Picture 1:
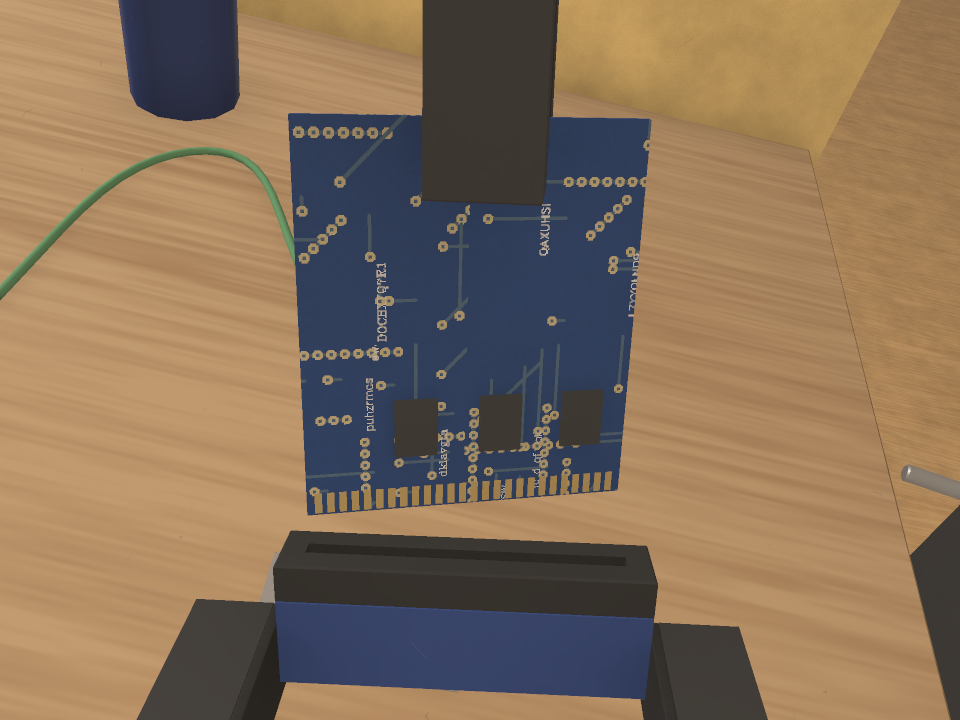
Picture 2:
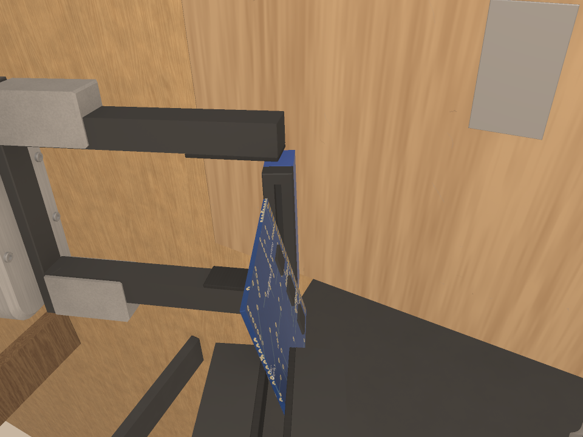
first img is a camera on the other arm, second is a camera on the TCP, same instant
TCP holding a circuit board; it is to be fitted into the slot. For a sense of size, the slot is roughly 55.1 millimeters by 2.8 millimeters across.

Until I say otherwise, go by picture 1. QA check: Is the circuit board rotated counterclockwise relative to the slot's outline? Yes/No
Yes
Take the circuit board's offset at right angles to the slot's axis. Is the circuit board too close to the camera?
No.
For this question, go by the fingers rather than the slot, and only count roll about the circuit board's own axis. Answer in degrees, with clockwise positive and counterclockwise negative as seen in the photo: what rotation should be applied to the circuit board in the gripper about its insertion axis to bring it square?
+18°
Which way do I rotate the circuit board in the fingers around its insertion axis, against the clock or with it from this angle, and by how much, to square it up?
With the clock, 18°
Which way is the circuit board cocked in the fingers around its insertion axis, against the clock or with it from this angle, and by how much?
Against the clock, 18°
